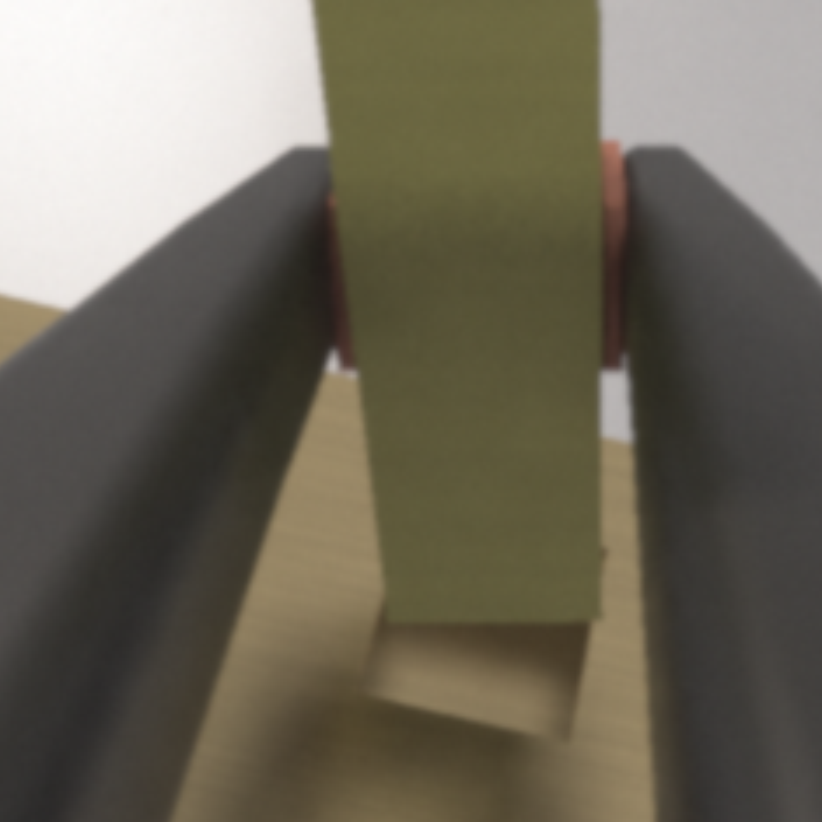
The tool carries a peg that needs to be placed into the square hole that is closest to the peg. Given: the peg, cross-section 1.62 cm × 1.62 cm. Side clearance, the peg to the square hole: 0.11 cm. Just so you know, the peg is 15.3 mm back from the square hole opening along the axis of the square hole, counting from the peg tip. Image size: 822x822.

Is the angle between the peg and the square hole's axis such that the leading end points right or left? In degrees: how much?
Right, 10.7°

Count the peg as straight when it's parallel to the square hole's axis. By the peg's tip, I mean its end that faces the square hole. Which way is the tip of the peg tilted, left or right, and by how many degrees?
Right, 10.7 degrees

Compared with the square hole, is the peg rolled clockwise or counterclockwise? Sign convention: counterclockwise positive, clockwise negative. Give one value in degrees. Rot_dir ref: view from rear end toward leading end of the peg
9.5

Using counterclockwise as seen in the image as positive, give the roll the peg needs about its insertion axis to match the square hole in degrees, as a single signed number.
-9.5

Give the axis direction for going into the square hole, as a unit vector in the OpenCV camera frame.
[-0.14, 0.62, 0.77]

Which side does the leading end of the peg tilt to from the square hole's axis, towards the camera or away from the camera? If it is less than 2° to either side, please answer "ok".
Towards

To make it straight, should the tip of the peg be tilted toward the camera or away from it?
The tip should be tilted 12.0° away from the camera.

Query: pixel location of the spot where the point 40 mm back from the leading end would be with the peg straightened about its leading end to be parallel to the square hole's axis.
[568, 228]

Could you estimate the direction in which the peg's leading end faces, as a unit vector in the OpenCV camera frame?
[0.01, 0.79, 0.61]

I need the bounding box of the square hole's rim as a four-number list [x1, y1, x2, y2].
[354, 501, 608, 742]

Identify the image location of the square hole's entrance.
[486, 617]

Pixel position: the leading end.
[499, 540]

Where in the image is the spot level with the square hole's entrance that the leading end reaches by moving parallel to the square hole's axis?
[480, 624]
